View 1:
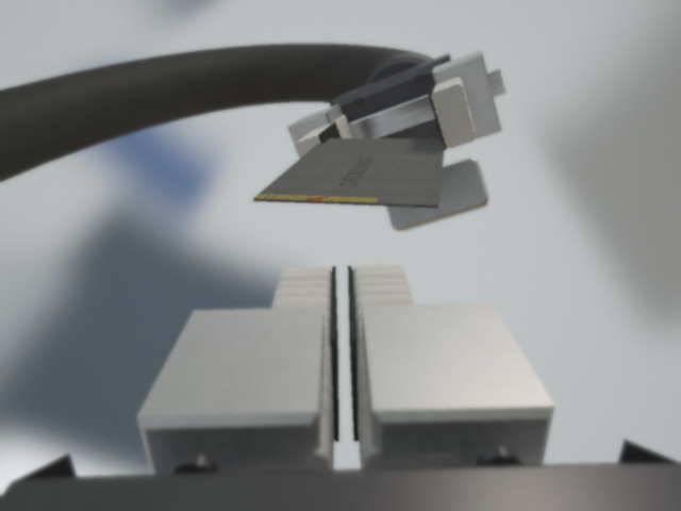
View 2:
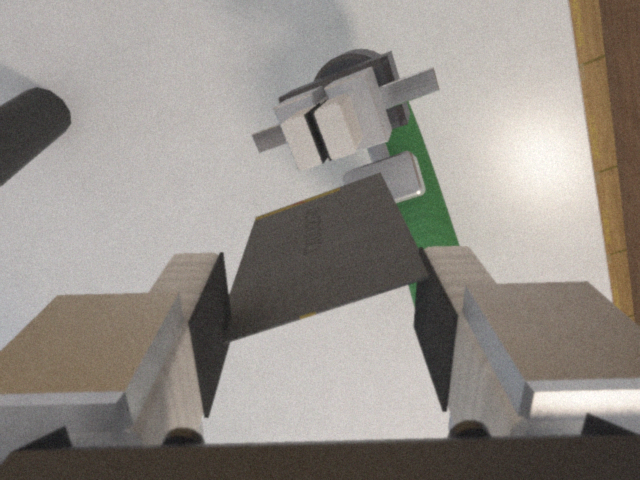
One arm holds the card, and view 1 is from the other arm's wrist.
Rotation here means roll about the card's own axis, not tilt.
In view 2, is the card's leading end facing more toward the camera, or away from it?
Away
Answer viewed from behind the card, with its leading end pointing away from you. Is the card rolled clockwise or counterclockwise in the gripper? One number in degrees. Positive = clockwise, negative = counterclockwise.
-19
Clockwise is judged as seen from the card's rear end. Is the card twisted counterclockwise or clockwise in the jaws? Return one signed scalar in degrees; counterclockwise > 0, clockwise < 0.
19
